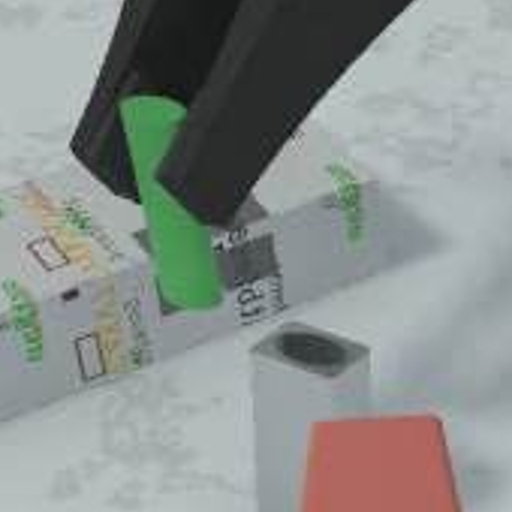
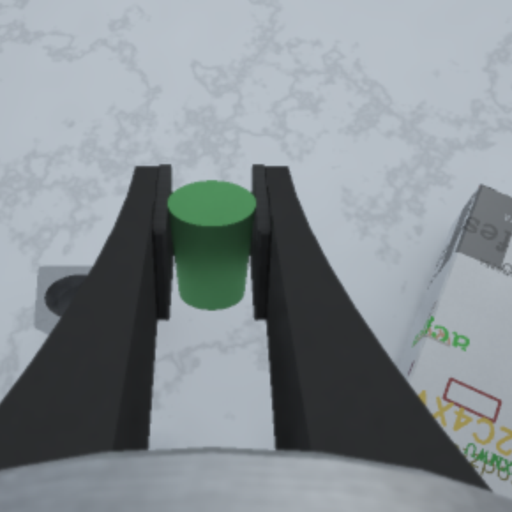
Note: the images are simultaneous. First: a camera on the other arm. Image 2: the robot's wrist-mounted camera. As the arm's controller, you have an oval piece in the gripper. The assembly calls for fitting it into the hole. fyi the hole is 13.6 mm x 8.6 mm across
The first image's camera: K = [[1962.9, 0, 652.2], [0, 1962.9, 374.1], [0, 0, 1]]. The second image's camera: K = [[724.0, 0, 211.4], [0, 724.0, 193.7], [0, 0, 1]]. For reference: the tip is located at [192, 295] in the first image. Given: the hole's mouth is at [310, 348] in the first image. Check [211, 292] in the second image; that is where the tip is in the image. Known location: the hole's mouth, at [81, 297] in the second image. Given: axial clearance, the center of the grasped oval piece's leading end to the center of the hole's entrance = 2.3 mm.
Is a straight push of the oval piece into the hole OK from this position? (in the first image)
Not yet. Tilt the oval piece's back end 7° right and 6° farther from the camera, pivoting on its tip. Move the oval piece 19.2 mm right and 14.7 mm closer to the camera. Then slide it straight in.
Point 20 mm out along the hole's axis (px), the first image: [308, 243]
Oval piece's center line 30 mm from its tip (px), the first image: [160, 146]
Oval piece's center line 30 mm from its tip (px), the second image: [211, 224]
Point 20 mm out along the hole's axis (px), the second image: [55, 275]
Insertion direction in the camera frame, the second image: [0.03, 0.31, 0.95]
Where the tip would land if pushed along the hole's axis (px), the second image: [212, 294]
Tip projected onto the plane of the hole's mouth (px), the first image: [192, 307]
